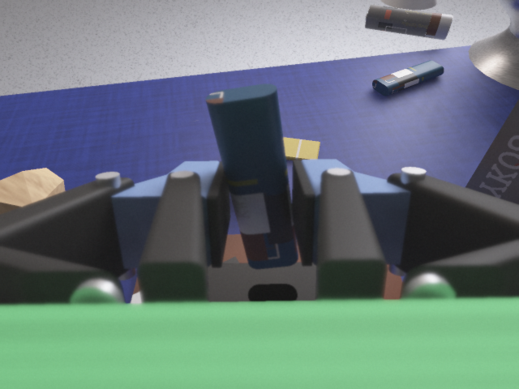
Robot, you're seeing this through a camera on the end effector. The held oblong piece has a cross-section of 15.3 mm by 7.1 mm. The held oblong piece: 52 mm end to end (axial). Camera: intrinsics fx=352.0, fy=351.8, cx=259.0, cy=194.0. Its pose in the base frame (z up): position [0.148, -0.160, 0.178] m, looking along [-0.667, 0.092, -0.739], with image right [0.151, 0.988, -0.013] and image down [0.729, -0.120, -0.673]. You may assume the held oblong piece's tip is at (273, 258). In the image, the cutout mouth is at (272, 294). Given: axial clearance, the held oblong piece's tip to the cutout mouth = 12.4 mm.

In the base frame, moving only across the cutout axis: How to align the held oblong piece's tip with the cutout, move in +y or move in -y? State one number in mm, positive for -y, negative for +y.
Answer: 1

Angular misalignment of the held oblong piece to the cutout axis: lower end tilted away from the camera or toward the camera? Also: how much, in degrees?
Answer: toward, 10 deg

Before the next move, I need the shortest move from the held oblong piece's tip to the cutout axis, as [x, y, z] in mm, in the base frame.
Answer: [5.3, -0.9, 0.0]

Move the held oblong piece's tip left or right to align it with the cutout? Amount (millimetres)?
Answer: 0 mm

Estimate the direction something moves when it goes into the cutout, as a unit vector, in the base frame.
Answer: [0.00, 0.00, -1.00]

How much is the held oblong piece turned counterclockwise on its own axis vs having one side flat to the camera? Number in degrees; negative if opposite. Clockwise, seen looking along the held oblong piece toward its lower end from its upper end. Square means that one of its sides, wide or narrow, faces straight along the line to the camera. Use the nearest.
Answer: -7

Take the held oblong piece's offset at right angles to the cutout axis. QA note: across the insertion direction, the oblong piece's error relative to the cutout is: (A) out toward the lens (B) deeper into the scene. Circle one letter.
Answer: B

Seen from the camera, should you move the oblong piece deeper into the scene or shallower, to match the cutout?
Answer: Shallower

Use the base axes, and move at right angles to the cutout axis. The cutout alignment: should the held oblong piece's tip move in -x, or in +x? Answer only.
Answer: +x

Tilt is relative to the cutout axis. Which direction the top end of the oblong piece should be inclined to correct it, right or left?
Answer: It should be inclined to the right.

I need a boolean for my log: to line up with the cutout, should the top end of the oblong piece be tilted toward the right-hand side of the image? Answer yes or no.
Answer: yes

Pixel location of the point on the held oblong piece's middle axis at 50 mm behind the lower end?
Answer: (242, 101)

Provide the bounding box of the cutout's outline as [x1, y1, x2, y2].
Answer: [248, 283, 297, 306]

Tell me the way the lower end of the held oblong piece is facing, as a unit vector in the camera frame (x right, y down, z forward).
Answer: [0.15, 0.79, 0.60]

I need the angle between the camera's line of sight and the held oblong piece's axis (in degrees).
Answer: 43 deg

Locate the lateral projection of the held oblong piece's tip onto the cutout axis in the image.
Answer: (273, 274)

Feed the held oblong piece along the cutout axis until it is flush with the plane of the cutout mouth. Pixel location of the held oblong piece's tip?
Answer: (272, 279)
